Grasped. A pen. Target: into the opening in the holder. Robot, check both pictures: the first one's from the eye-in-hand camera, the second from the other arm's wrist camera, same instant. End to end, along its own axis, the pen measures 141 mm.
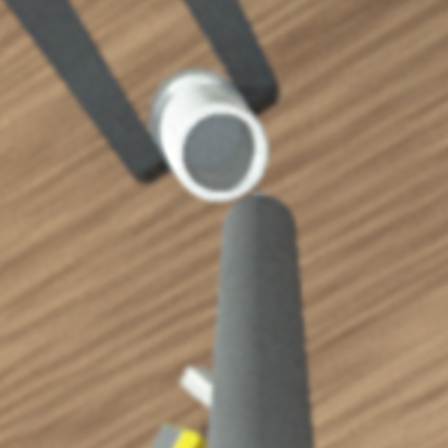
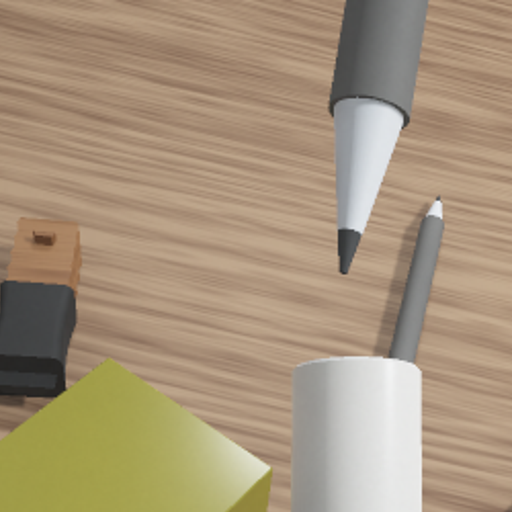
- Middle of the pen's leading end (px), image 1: [259, 193]
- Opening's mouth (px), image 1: [221, 153]
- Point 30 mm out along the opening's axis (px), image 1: [247, 189]
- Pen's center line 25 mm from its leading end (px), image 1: [259, 242]
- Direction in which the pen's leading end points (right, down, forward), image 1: [0.01, -0.43, 0.90]
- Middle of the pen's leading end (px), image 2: [343, 272]
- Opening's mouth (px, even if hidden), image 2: [356, 369]
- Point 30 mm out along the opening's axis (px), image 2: [356, 112]
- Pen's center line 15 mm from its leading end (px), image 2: [362, 151]
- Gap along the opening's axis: 13 mm
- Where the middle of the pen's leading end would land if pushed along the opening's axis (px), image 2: [343, 378]
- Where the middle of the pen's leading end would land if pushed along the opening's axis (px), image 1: [247, 177]
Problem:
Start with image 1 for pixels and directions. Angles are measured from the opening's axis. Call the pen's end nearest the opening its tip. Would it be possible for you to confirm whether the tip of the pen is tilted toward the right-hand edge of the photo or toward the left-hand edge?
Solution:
It is tilted toward the right-hand edge.
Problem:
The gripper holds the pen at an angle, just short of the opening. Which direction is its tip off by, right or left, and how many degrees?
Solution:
Right, 8 degrees
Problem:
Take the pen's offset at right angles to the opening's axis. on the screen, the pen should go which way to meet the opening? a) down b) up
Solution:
b
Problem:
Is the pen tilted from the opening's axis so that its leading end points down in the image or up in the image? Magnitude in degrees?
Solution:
4° up
